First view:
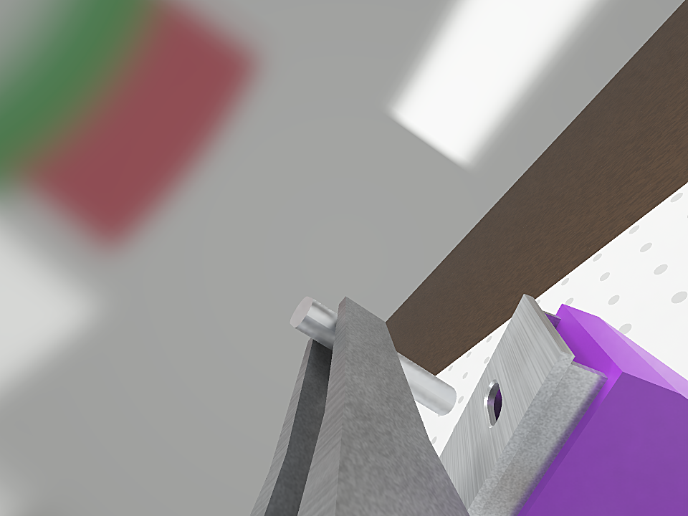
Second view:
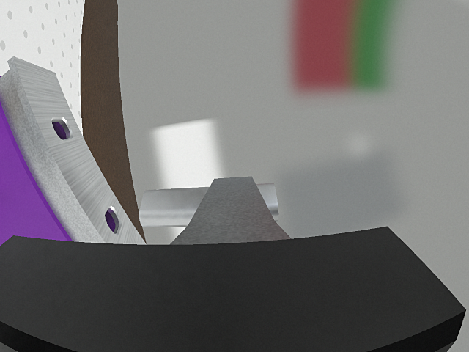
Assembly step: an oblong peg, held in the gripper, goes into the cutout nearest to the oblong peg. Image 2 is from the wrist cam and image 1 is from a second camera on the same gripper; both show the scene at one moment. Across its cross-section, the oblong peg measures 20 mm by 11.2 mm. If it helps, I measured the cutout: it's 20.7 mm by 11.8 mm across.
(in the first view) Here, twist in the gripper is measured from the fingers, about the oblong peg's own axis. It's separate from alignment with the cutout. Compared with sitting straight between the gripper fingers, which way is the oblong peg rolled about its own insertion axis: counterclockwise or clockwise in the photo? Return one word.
counterclockwise
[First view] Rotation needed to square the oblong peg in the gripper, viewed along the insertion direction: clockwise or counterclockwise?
Clockwise
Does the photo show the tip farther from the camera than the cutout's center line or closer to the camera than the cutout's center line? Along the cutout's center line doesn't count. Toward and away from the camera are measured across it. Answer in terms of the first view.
Closer
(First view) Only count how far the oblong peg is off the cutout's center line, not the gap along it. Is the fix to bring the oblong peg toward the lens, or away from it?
Away from the lens, 9 mm.
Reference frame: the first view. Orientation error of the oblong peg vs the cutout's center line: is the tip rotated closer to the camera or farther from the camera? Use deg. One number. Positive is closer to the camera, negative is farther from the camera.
-25.0
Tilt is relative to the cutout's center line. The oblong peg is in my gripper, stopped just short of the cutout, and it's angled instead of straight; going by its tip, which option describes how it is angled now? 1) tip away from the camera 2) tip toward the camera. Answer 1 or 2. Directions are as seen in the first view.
1
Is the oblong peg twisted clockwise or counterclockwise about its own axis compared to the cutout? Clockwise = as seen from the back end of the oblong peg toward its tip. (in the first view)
Counterclockwise
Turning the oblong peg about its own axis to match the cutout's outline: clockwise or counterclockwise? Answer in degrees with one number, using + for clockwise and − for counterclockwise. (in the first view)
+29.4
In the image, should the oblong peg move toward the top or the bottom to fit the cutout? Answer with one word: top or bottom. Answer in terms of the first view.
top
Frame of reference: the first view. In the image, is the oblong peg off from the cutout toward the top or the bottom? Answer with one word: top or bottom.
bottom
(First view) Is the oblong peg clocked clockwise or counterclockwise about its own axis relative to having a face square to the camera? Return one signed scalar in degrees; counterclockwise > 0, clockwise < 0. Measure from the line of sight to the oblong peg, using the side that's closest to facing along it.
-0.1
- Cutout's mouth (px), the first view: (492, 402)
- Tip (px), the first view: (438, 396)
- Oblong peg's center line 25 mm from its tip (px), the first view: (387, 364)
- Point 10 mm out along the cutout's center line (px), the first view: (467, 391)
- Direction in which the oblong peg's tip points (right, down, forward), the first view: [0.81, 0.55, 0.22]
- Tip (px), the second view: (145, 208)
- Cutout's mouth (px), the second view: (113, 219)
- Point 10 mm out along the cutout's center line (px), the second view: (128, 211)
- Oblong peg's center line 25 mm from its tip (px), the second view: (194, 206)
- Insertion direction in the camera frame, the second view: [-0.88, 0.46, -0.15]
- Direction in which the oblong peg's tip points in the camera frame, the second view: [-1.00, 0.06, 0.02]
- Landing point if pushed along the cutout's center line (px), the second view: (109, 227)
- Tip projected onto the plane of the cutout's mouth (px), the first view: (495, 421)
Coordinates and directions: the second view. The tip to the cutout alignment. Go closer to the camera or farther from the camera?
Farther
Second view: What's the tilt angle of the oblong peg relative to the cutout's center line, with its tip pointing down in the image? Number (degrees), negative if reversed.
-23.5
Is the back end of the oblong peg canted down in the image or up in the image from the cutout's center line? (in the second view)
Down
